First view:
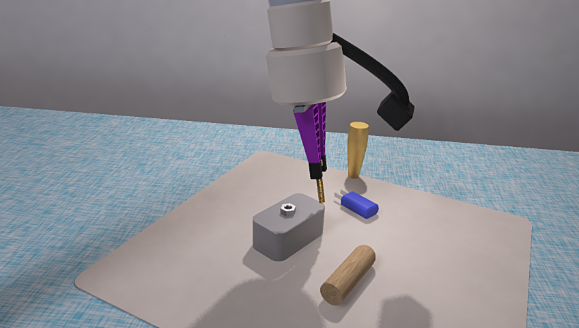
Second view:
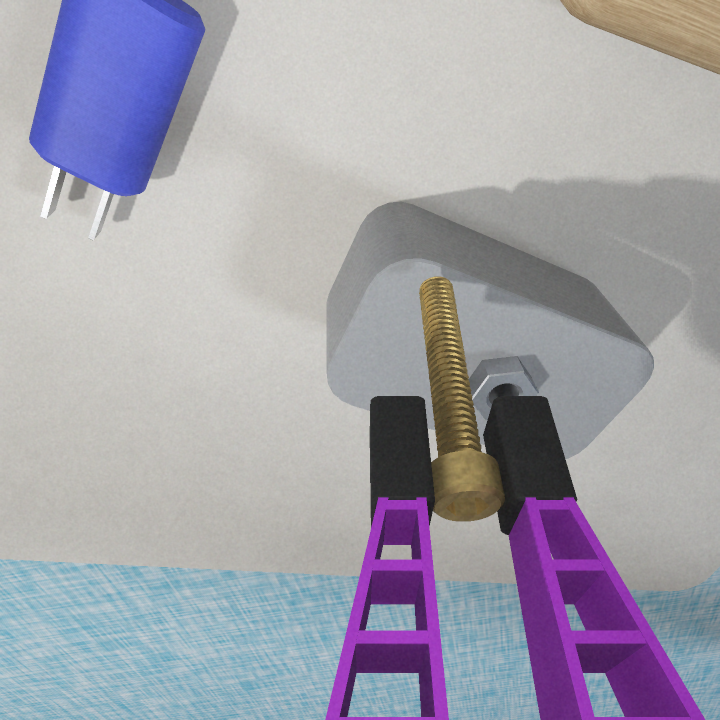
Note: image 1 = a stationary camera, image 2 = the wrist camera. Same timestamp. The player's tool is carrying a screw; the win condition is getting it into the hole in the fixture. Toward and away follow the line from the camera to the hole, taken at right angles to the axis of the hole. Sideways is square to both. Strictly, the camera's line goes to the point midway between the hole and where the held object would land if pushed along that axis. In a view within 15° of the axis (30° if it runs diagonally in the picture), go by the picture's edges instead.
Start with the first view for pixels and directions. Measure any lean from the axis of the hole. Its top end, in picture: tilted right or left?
left

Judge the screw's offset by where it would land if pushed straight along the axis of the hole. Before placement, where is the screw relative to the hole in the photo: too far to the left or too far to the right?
It's too far to the right.

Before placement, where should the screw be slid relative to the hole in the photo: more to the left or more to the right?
It should be slid more to the left.

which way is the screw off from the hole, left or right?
right

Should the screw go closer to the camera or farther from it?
Closer

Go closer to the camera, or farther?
Closer.

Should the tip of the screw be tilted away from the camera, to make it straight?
Yes

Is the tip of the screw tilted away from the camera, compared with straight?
No

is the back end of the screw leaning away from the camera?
yes
